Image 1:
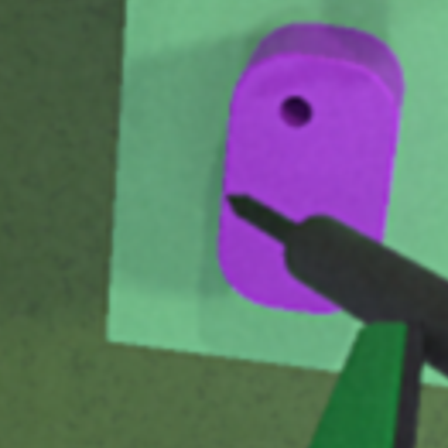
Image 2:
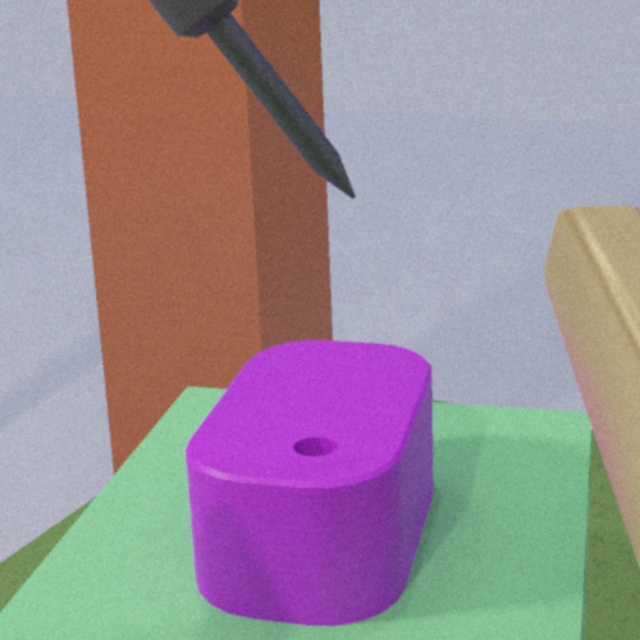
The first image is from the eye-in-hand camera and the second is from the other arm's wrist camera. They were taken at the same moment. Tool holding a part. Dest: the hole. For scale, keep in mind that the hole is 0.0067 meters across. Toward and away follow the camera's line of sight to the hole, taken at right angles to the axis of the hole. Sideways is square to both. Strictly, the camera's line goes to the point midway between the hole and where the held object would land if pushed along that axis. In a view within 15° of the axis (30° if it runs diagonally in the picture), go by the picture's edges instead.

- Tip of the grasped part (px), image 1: (226,195)
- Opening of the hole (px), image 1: (295,111)
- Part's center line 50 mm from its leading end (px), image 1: (369,281)
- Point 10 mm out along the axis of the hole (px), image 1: (288,129)
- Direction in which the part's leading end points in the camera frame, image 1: [-0.56, -0.23, 0.80]
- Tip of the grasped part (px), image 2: (354,197)
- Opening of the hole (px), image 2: (315,446)
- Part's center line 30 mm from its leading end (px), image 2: (224,30)
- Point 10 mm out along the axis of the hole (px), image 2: (312,385)
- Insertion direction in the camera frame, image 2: [0.06, 0.96, 0.29]
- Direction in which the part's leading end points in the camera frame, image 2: [0.61, 0.75, 0.24]
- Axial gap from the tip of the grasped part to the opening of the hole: 38.1 mm
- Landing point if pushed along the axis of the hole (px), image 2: (362,441)
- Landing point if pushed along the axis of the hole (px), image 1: (260,120)
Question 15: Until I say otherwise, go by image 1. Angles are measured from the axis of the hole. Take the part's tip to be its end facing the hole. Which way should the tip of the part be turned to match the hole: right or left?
Right
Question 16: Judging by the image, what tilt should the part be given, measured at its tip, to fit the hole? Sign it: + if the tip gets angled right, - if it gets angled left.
28.4°
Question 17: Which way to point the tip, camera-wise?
Toward the camera.
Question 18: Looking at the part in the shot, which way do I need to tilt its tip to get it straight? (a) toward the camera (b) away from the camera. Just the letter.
a
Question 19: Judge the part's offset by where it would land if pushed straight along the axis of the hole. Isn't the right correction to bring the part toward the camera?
Yes
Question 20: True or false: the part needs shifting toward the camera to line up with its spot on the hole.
True
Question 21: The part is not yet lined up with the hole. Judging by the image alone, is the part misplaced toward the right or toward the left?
Toward the left
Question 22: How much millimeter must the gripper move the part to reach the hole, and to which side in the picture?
5.6 mm to the right
